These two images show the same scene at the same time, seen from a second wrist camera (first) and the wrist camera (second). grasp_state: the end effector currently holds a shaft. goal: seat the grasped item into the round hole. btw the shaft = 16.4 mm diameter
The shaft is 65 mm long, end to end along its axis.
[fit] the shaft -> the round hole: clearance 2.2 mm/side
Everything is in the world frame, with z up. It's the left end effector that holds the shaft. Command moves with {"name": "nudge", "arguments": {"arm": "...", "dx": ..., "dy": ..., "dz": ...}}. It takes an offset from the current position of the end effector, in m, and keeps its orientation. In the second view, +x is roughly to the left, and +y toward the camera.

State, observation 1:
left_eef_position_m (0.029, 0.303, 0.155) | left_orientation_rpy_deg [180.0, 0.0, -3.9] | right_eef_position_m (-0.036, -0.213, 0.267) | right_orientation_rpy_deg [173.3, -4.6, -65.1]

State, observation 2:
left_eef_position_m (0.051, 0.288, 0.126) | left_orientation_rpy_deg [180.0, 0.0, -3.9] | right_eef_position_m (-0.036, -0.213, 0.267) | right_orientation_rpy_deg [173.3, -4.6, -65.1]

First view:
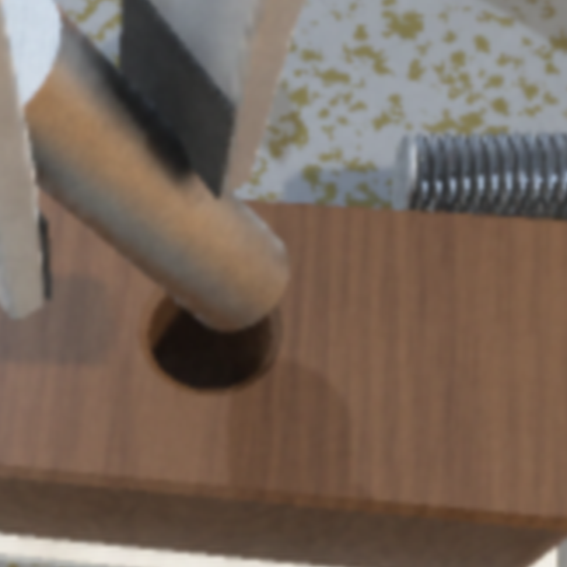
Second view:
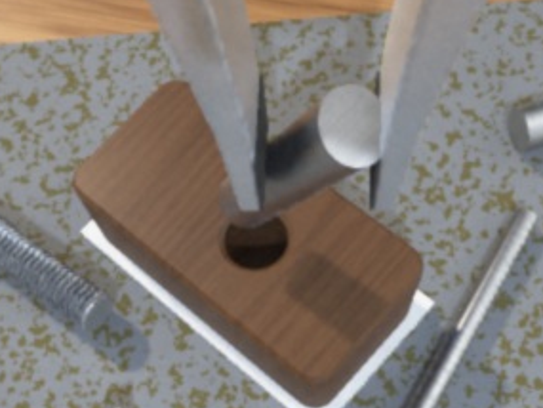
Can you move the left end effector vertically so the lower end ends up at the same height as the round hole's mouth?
{"name": "nudge", "arguments": {"arm": "left", "dx": 0.000, "dy": 0.000, "dz": -0.019}}
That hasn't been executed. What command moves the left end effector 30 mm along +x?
{"name": "nudge", "arguments": {"arm": "left", "dx": 0.030, "dy": 0.000, "dz": 0.000}}
